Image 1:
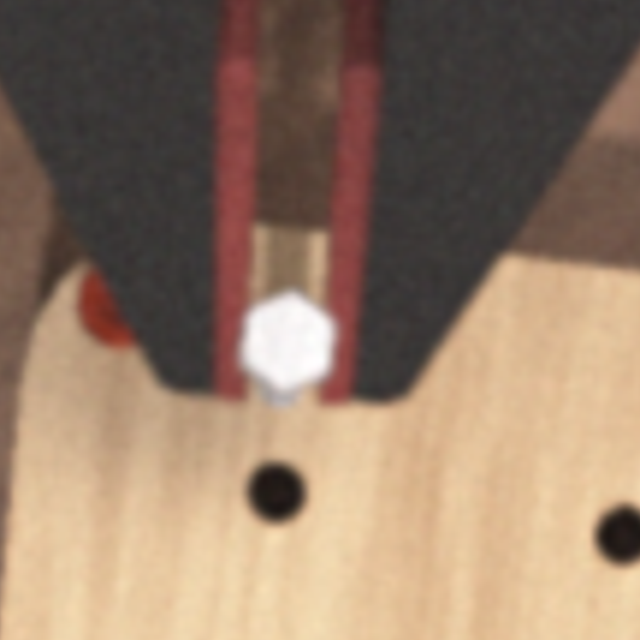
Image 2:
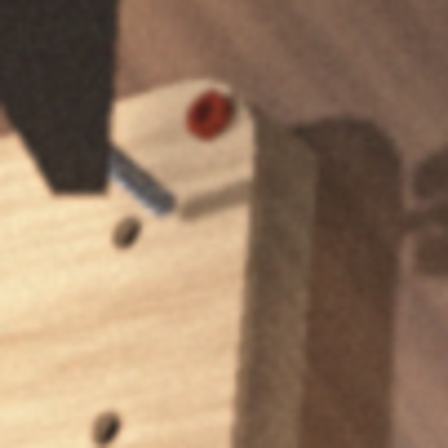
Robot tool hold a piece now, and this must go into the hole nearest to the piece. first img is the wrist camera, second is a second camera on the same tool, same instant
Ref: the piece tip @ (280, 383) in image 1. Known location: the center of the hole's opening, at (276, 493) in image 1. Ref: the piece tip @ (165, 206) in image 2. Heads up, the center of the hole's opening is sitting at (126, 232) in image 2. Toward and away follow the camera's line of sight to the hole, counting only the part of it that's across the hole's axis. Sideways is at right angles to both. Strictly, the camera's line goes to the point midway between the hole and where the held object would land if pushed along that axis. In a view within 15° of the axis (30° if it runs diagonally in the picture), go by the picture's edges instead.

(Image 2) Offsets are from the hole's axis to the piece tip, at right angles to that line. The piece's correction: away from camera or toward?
Away from the camera.
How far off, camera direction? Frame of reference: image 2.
5 mm too close to the camera.
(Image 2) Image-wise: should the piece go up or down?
Down
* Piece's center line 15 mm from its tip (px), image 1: (285, 356)
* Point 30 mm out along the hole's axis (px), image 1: (270, 527)
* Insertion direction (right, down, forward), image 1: [0.02, -0.24, 0.97]
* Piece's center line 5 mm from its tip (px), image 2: (139, 184)
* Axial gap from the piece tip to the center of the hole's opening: 2 mm
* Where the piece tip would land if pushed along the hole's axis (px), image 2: (177, 215)
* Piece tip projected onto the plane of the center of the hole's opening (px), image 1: (281, 383)
